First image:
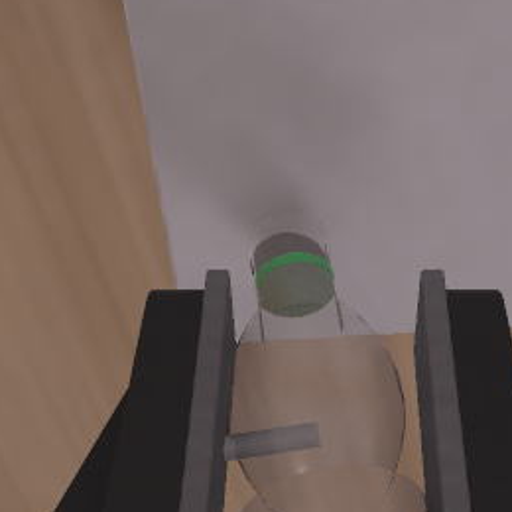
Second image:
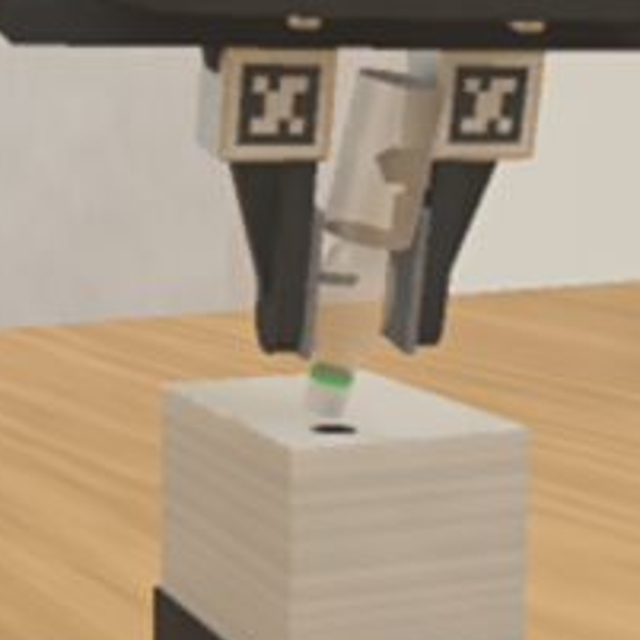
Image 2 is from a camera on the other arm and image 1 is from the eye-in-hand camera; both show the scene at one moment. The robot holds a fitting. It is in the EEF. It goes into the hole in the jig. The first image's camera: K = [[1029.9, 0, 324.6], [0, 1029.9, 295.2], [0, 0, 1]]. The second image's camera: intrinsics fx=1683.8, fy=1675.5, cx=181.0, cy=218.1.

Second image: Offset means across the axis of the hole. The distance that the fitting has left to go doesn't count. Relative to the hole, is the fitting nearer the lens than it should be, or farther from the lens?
Farther
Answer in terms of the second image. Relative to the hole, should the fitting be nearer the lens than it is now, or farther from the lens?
Nearer
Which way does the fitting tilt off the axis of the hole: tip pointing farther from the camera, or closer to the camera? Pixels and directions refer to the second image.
Farther
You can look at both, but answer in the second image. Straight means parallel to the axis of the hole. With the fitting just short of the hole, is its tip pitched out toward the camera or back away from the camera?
Back away from the camera
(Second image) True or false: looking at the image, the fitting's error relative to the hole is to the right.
False
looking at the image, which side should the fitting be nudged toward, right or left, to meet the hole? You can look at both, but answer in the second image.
right
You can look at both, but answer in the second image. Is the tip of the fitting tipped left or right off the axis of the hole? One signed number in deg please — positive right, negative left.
-12
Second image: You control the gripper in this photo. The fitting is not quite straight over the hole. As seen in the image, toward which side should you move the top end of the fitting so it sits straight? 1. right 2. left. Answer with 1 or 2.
2
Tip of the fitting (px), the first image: (288,240)
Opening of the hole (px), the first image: (289,265)
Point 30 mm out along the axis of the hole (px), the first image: (276,494)
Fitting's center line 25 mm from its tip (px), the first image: (325,474)
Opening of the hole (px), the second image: (333,429)
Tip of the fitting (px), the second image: (323,408)
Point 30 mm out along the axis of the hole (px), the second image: (336,235)
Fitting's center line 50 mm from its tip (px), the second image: (398,100)
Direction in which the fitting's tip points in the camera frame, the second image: [-0.20, 0.95, 0.26]
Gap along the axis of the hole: 2.4 mm
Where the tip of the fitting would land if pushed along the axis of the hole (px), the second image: (323,424)
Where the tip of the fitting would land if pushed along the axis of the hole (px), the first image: (288,226)
